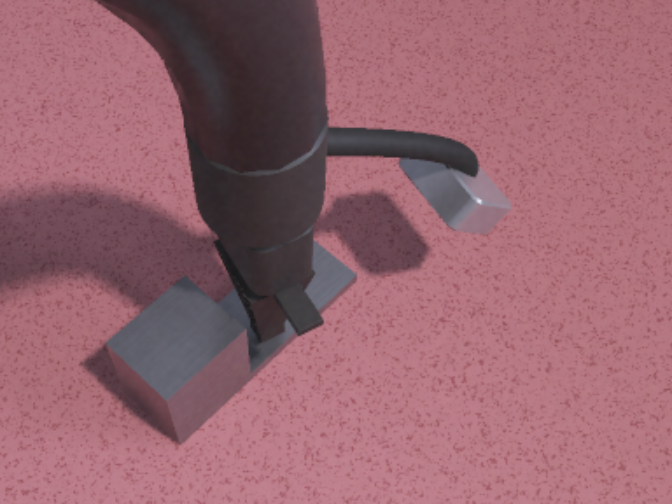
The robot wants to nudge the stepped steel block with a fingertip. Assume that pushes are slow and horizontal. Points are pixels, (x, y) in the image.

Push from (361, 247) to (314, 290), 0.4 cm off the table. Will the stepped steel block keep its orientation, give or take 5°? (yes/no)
yes
